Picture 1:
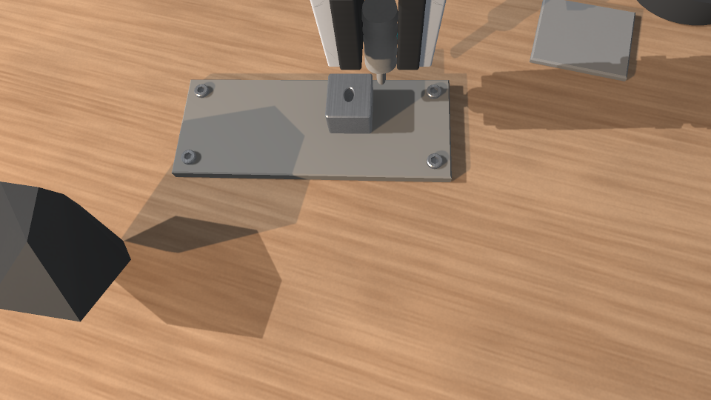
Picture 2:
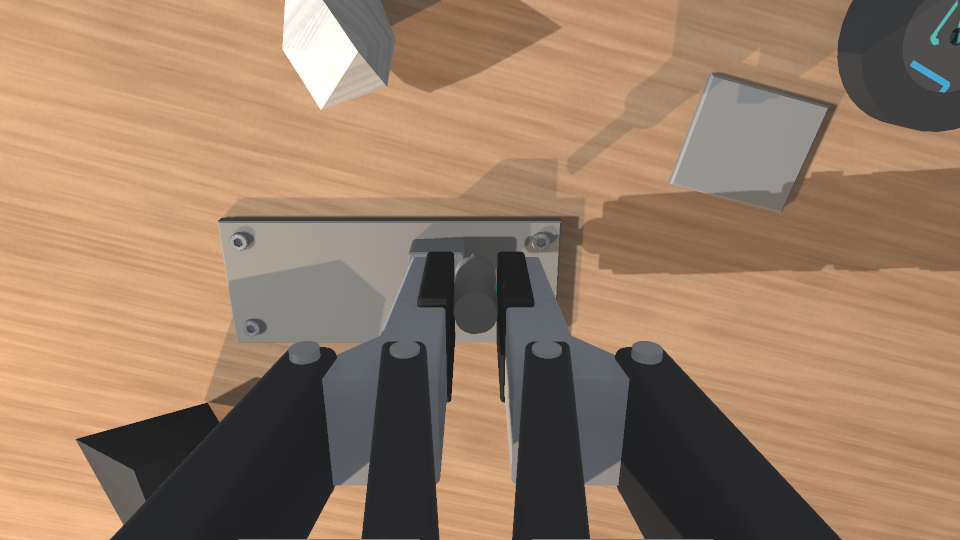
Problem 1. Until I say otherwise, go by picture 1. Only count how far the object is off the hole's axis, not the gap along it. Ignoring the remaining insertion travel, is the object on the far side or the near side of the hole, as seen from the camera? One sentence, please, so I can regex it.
It is on the far side.

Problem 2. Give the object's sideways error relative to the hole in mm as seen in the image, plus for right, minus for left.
+10.8 mm

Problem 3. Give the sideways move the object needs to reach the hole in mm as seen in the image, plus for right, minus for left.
-10.8 mm

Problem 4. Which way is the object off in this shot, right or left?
It's off to the right.

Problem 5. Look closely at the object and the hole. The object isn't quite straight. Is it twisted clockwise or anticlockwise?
anticlockwise

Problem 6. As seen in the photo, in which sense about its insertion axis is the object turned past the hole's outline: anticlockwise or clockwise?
anticlockwise

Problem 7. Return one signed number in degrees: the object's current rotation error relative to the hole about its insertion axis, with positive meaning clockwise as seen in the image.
-8

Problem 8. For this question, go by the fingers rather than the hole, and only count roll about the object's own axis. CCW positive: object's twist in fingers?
+8°

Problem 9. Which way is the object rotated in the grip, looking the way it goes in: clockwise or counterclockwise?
counterclockwise

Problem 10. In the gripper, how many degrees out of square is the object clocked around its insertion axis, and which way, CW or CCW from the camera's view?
8° CCW
